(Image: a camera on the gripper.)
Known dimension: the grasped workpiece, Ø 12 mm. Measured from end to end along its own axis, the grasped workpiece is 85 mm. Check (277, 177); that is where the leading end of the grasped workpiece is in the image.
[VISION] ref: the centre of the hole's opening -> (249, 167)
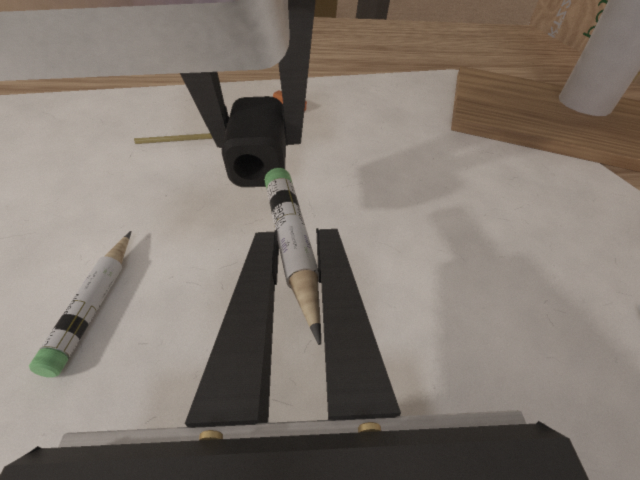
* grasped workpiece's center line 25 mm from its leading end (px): (286, 213)
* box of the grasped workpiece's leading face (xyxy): [266, 168, 288, 186]
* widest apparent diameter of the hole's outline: 32 px
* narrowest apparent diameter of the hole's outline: 25 px
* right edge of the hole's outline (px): (264, 169)
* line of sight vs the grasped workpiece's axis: 37°
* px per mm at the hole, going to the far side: 1.7
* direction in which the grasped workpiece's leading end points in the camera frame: [-0.23, -0.70, 0.68]
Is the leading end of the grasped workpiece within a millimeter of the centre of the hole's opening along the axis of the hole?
no
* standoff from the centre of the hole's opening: 11 mm
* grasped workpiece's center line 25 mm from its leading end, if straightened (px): (275, 215)
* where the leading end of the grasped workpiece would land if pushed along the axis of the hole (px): (278, 163)
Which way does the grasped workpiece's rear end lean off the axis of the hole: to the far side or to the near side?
near side
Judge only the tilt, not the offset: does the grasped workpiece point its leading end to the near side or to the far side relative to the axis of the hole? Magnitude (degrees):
3° to the far side
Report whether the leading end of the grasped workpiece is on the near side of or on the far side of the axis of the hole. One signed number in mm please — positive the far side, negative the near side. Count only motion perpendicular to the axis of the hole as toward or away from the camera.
-5
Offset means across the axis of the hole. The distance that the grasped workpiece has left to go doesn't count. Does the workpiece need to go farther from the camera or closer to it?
Farther from the camera, by 5 mm.
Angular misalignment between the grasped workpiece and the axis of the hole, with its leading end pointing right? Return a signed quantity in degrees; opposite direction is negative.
-10
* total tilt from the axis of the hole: 11°
